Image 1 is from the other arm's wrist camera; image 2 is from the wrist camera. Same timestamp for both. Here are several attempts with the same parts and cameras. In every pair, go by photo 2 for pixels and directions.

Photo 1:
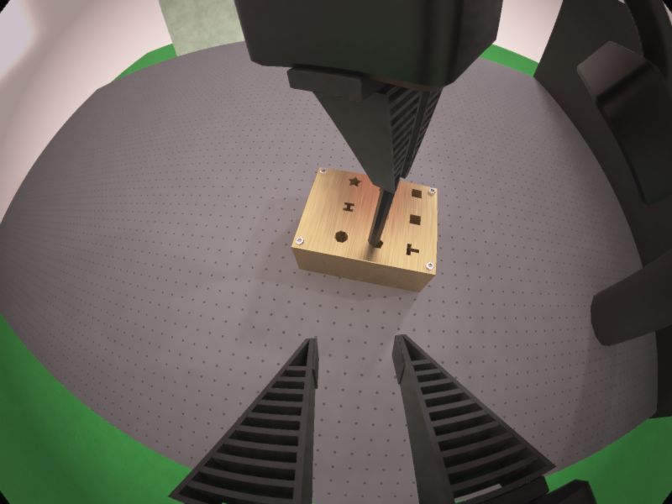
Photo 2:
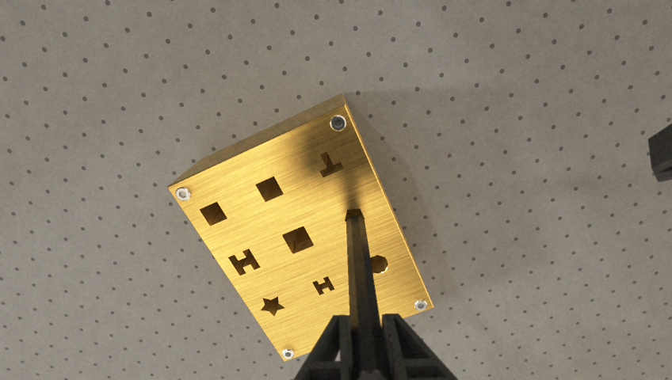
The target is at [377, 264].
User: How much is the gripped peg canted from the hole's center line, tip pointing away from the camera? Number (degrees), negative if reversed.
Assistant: +1
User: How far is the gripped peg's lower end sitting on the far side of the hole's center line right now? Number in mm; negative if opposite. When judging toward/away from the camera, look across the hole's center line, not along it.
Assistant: -23.5
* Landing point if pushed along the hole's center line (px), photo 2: [355, 223]
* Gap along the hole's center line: 0.7 mm

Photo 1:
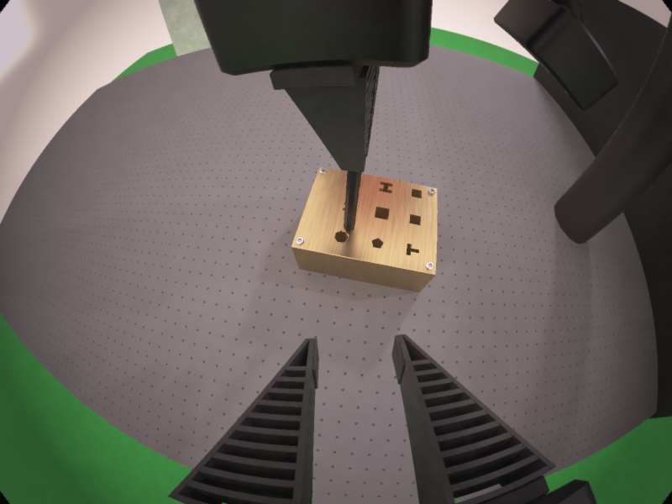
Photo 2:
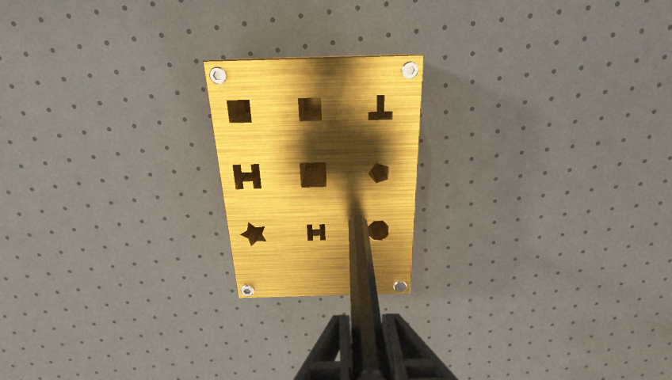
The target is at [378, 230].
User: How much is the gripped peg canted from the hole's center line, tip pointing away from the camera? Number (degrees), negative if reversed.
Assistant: +1
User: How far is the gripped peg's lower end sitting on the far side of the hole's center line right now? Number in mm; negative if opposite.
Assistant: -5.7
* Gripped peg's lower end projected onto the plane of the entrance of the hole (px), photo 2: [357, 223]
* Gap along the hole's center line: 0.3 mm
